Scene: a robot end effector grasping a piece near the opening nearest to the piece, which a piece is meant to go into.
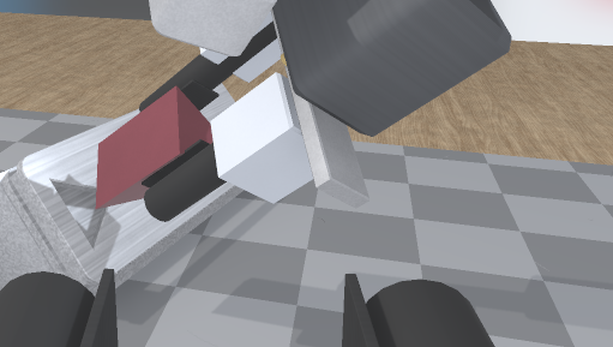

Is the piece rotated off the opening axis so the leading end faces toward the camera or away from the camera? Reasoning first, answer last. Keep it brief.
Leading end at (114, 183)
50 mm back along its center line: (194, 128)
If it were straight, that would be at (192, 123)
The difference has a component of 2.2 px toward the camera
At about 1.38 px/mm, that's 2.2 / 1.38 = 1.6 mm
Its back end leans asin(1.6 / 50) = 2° that way, so its leading end points away from the camera
=> away

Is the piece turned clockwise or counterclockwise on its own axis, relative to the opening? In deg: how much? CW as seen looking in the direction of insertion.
42 deg clockwise

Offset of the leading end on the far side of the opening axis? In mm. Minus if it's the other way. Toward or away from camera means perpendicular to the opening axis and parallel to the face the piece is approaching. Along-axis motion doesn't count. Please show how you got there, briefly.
Leading end at (114, 183), opening at (86, 205)
Gap along the axis ≈ 14.9 mm
Pushed straight in, it lands at (93, 199)
Its miss has a component of 9.8 px away from the camera
Scale that way ≈ 1.6 px/mm
Offset = 9.8 / 1.6 = 6.1 mm
=> +6.1

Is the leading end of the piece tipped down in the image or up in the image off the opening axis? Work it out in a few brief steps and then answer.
Leading end at (114, 183)
50 mm back along its center line: (194, 128)
If it were straight, that would be at (192, 123)
The difference has a component of 5.2 px down in the image
At about 2.58 px/mm, that's 5.2 / 2.58 = 2.0 mm
Its back end leans asin(2.0 / 50) = 2° that way, so its leading end points up in the image
=> up

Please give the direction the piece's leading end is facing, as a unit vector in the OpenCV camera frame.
[-0.66, 0.51, 0.55]

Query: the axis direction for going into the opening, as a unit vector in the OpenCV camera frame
[-0.65, 0.55, 0.52]

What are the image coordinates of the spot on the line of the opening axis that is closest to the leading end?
(107, 189)

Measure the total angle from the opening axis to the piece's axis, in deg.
3
